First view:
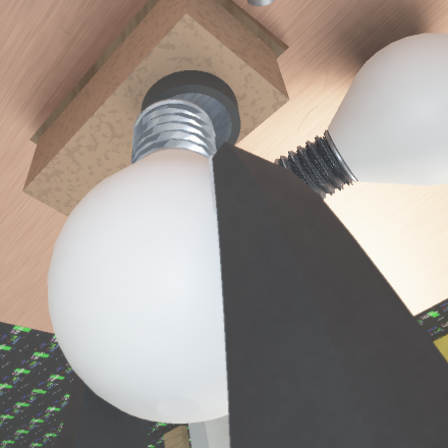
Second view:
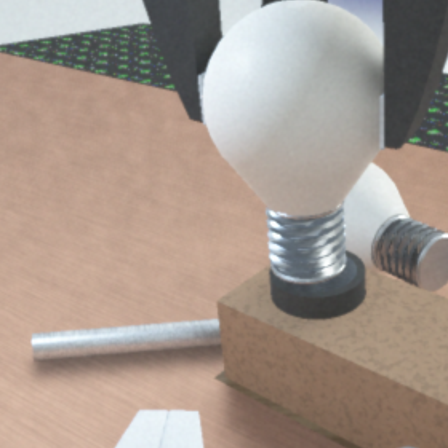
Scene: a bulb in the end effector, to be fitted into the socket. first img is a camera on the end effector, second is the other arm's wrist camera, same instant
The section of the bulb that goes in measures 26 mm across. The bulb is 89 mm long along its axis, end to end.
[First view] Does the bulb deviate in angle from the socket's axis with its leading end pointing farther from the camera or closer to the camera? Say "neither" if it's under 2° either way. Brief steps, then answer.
If it were straight, the bulb would be seen about 36° from end-on
It's seen about 36° from end-on
Its tail end leans 36 - 36 = 0°
Answer: neither
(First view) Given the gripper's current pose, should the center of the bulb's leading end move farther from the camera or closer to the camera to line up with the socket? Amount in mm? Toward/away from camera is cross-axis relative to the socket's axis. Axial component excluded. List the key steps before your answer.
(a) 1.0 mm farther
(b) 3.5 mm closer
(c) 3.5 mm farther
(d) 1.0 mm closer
The first view: leading end at (173, 131), socket at (190, 128)
The second view: leading end at (307, 265), socket at (317, 270)
Let g be the gap along the axis, d the offset away from the first view's camera, and s the offset to the right in the first view
s ≈ -5.4 mm
In the first view it looks 0.5 mm out along the axis: 0.58 g + 0.81 d + 0.02 s = 0.5
In the second view it looks 1.9 mm out along the axis: 0.84 g + 0.05 d + 0.54 s = 1.9
Solving: g = 5.9 mm, d = -3.5 mm
Answer: c
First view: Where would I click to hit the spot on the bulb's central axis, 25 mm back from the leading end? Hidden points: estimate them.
(174, 183)
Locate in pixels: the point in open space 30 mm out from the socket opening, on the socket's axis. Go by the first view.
(193, 189)
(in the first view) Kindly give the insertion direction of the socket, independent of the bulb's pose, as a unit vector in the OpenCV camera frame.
[0.02, -0.65, 0.76]
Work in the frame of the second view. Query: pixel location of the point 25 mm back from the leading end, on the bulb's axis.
(304, 199)
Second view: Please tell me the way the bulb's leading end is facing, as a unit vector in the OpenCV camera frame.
[0.09, 0.88, 0.47]
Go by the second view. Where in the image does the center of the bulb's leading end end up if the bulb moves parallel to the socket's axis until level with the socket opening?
(308, 279)
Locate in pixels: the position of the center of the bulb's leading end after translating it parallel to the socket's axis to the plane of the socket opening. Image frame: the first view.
(173, 120)
